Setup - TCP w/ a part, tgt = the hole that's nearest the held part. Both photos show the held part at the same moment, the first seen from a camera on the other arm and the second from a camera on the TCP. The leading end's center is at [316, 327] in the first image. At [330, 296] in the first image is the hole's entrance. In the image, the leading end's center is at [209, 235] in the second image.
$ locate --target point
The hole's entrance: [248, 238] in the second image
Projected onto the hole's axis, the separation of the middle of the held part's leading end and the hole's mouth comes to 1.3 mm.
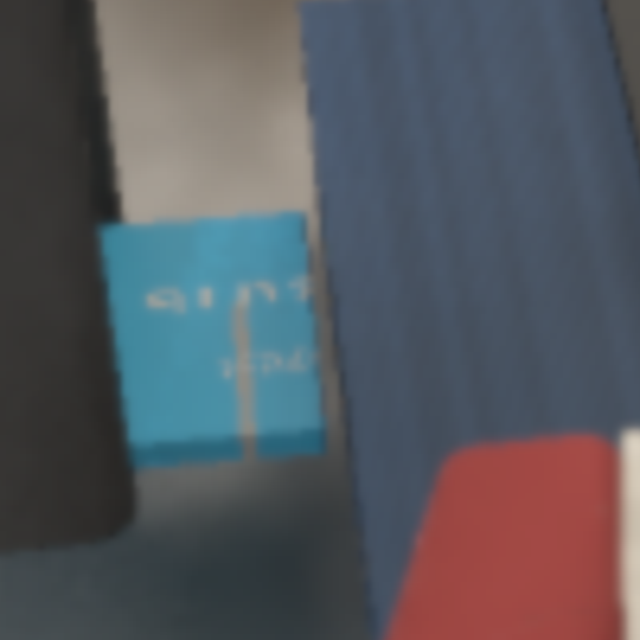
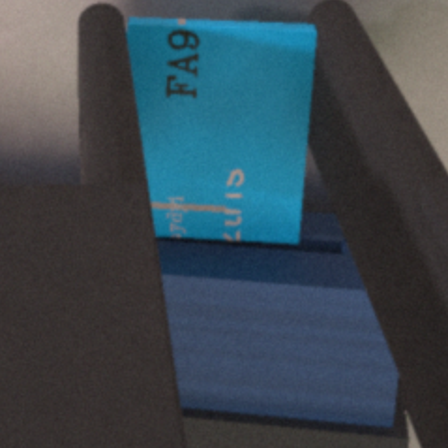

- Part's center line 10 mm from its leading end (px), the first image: [167, 339]
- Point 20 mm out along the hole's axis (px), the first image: [40, 327]
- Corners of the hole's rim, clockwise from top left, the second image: [159, 224], [341, 238], [342, 252], [156, 238]
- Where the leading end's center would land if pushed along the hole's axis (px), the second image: [209, 243]
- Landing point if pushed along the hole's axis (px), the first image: [335, 325]
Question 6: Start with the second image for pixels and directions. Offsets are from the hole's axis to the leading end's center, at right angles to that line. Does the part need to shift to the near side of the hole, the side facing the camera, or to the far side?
far
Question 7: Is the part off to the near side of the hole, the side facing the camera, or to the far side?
near
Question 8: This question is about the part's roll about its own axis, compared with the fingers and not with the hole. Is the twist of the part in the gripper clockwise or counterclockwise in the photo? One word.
clockwise
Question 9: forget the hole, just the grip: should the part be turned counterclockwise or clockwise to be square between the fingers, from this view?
counterclockwise
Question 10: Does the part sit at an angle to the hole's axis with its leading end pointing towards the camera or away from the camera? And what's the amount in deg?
1° away
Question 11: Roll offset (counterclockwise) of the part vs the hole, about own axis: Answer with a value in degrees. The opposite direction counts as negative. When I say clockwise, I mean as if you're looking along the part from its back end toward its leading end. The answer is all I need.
4
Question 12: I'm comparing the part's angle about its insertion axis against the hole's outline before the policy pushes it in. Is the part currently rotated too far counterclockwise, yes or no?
Yes.
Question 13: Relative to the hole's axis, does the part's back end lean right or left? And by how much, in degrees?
1° right
